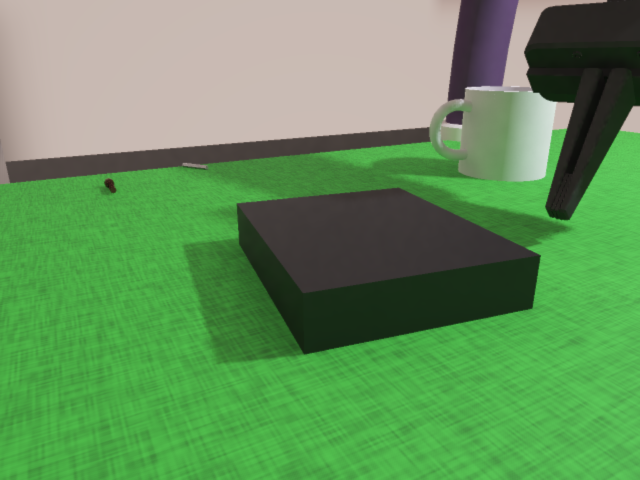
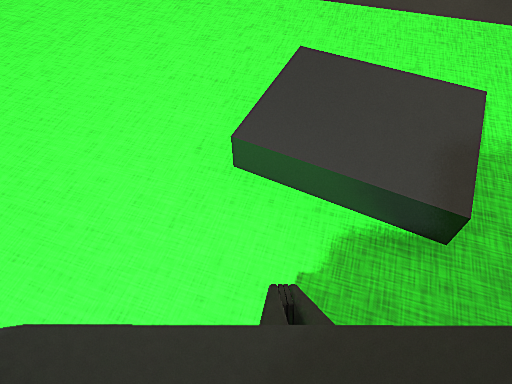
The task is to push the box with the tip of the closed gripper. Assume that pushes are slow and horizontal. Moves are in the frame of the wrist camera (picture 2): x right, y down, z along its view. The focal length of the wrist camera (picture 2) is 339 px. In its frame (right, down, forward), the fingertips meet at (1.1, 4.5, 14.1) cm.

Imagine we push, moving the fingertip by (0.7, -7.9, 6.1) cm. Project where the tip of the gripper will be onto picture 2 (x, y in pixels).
(285, 133)

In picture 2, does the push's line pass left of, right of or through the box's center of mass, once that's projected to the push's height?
Left of it

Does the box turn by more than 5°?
Yes
